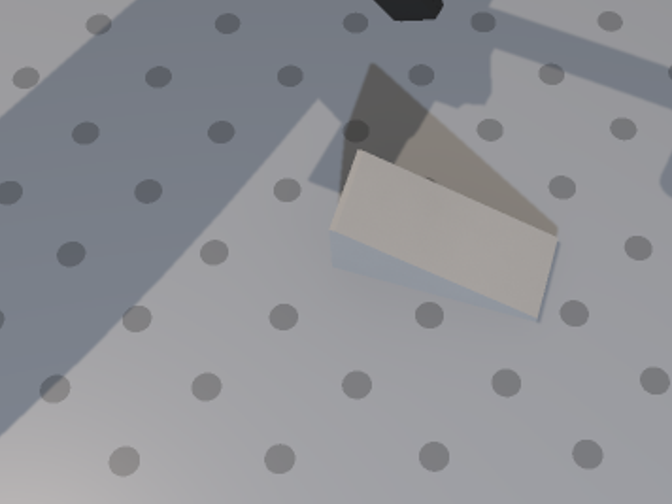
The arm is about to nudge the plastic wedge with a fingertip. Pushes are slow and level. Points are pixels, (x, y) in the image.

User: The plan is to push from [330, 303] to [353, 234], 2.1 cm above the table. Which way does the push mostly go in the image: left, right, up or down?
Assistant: up

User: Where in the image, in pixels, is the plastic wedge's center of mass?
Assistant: [419, 234]

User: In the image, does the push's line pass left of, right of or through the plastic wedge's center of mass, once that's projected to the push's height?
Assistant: Left of it

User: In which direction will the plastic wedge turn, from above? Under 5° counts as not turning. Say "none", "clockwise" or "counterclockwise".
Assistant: clockwise
